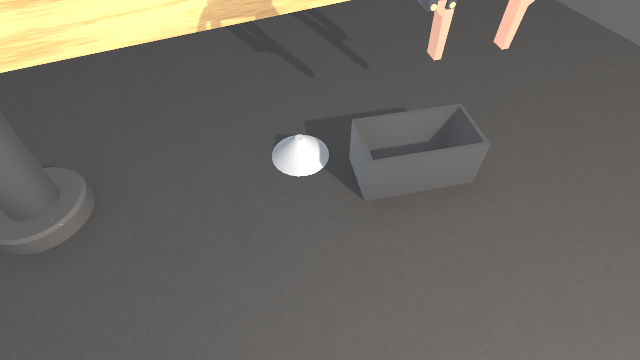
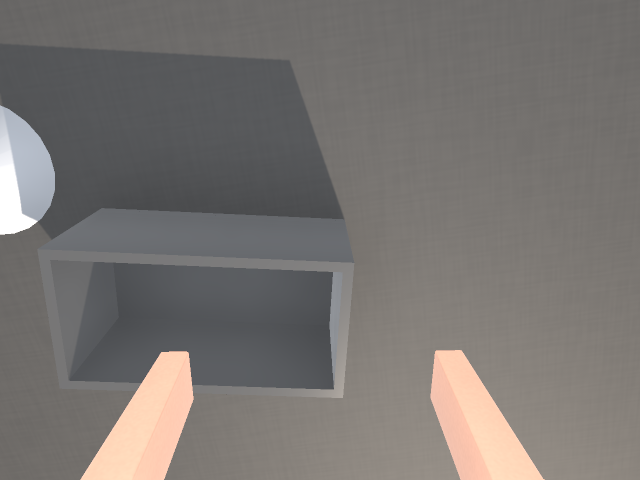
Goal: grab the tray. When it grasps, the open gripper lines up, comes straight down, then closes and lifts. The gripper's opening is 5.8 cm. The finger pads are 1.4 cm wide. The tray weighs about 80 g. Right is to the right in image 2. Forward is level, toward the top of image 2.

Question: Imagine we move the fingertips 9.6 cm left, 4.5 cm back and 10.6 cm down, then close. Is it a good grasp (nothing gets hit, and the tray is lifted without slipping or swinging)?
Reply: No

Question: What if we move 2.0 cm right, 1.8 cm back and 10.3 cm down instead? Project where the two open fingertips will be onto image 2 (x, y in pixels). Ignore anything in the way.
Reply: (293, 273) and (418, 272)

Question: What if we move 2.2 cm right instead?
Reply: (283, 375) and (523, 374)

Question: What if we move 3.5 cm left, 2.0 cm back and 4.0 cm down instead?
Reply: (122, 353) and (295, 352)

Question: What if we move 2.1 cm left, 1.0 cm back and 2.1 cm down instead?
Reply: (139, 361) and (340, 360)

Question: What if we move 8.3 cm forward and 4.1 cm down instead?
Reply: (199, 12) and (420, 13)

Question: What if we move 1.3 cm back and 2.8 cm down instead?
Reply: (217, 356) and (407, 355)
